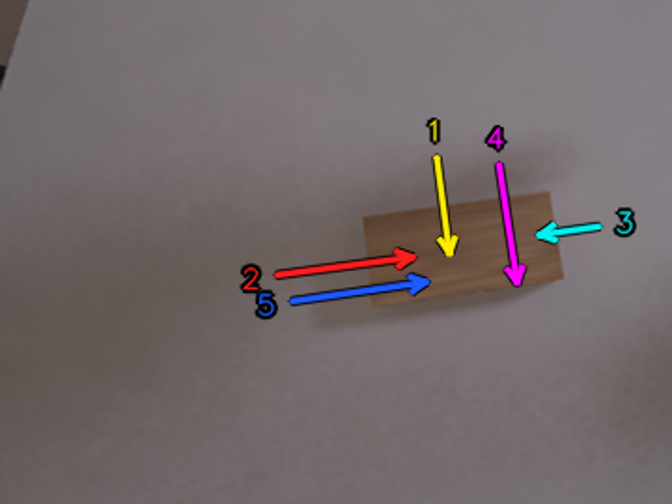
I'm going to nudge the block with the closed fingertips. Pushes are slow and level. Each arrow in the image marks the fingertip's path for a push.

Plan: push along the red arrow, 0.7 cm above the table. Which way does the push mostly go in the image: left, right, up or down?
right

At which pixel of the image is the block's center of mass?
(463, 249)

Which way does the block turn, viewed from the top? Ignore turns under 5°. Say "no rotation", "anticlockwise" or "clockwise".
no rotation
